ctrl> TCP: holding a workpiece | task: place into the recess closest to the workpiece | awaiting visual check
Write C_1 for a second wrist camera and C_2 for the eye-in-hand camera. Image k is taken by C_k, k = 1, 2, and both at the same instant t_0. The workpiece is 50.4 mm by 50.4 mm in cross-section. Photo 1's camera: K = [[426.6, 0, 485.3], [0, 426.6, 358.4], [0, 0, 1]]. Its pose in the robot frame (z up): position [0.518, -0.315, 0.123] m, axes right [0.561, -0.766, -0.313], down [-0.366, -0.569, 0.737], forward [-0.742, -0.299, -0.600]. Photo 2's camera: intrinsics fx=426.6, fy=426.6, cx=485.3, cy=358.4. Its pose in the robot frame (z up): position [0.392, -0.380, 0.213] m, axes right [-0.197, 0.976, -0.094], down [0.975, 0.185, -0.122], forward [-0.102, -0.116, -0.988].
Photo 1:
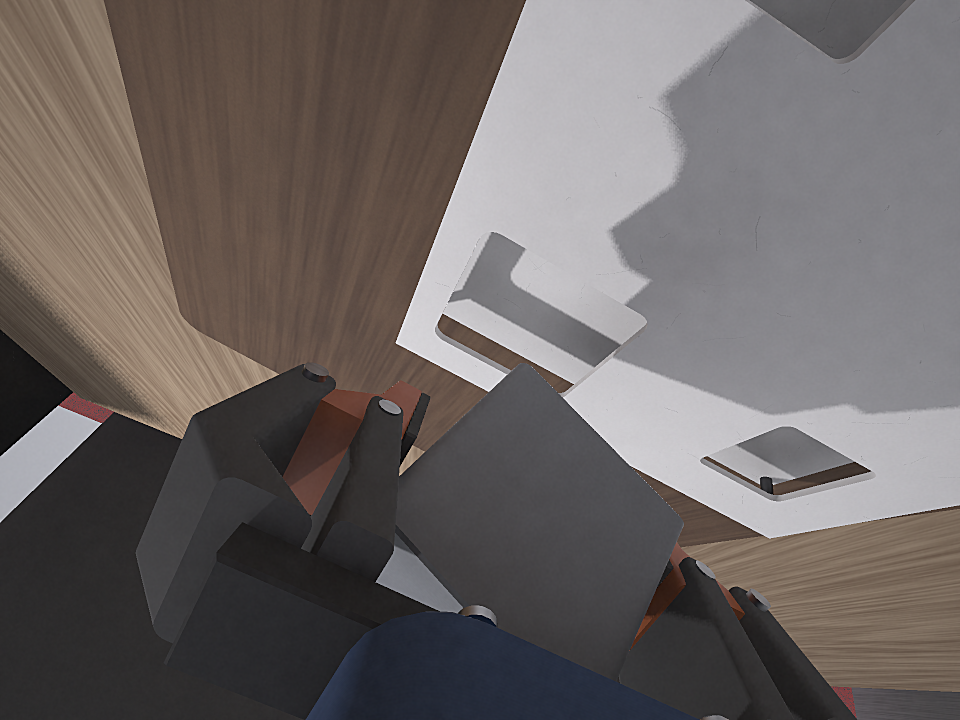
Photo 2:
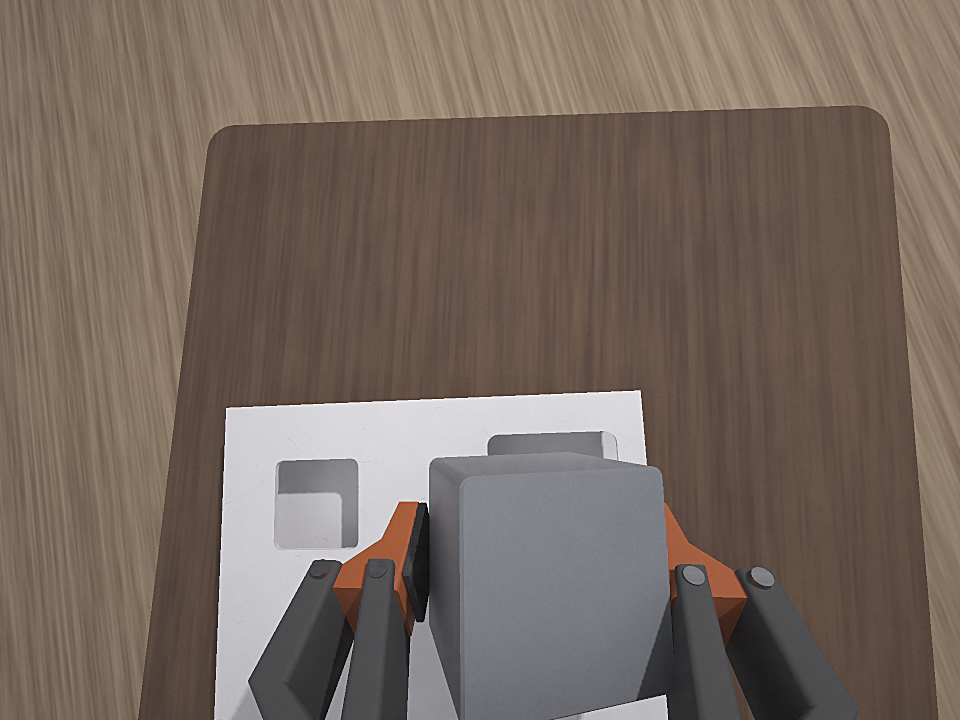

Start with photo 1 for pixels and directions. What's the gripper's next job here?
Swing the workpiece's tail end 20 deg right and 7 deg away from the camera, pivoting on its leading end. Move the workpiece 17.6 mm left and 3.5 mm towards the camera. Then slide it straight in.
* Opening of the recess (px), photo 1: [528, 329]
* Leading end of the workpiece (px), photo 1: [548, 469]
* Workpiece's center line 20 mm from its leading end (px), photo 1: [505, 525]
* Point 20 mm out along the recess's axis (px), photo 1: [511, 375]
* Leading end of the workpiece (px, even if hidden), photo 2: [507, 534]
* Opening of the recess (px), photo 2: [554, 499]
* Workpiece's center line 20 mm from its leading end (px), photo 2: [530, 554]
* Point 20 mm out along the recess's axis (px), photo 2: [557, 510]
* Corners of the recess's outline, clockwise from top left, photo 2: [486, 435], [616, 430], [626, 568], [491, 568]
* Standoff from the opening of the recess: 43.2 mm
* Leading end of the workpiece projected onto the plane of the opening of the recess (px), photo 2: [511, 505]
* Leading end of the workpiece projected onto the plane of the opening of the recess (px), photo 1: [578, 351]
